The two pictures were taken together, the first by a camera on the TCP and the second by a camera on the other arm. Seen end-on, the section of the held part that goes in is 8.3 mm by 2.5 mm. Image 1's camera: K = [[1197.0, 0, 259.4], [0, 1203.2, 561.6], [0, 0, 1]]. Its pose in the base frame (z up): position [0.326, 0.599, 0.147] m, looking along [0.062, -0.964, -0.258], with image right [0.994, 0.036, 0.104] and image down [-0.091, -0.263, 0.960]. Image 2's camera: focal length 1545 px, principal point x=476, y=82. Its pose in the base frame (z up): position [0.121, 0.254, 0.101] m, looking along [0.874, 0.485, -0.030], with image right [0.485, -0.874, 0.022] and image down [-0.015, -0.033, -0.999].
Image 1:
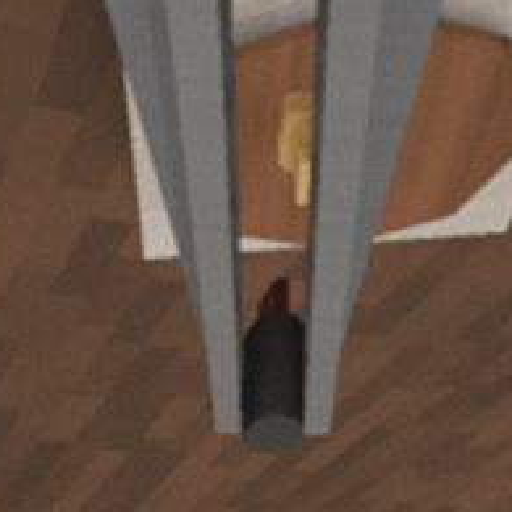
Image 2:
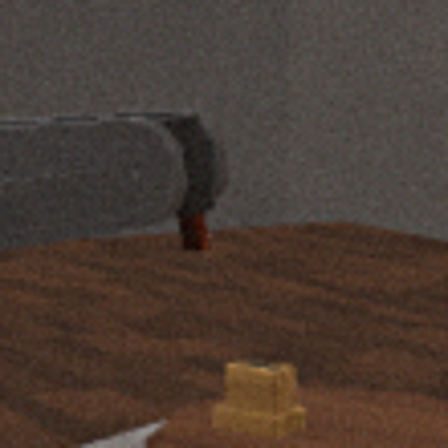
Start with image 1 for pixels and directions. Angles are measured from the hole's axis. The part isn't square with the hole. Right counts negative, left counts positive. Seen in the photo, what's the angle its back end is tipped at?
5°
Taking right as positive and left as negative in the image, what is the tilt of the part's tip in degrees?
5°
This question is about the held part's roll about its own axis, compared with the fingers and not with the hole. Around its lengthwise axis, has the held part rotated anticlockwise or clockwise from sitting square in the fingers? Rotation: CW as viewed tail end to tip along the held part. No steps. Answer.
clockwise
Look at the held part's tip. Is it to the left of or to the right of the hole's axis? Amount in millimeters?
left, 9.0 mm
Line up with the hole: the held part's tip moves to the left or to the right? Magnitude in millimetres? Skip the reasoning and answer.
right, 9.0 mm
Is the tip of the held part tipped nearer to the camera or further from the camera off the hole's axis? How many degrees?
further, 9 degrees
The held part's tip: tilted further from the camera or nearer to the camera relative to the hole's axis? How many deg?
further, 9 degrees
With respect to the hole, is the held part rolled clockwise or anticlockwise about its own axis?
clockwise
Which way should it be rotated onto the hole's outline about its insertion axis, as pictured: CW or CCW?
CCW
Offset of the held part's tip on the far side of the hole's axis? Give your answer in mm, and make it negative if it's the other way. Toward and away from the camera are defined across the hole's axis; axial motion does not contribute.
-8.6
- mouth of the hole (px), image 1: x=318, y=184
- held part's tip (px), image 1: x=273, y=291
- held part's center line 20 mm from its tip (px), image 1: x=273, y=406
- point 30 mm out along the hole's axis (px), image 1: x=340, y=353
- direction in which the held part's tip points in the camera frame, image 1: [0.01, -0.92, 0.40]
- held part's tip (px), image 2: x=196, y=249
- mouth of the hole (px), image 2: x=260, y=365
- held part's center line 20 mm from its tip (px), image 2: x=178, y=142
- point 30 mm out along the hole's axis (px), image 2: x=263, y=206
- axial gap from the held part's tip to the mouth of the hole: 22.4 mm
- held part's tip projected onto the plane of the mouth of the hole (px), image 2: x=194, y=370
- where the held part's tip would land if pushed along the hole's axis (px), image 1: x=258, y=162
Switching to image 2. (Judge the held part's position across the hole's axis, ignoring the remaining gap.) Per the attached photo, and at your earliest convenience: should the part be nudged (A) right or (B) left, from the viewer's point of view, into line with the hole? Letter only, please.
A
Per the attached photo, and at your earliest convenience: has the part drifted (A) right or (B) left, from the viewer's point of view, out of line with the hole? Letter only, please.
B
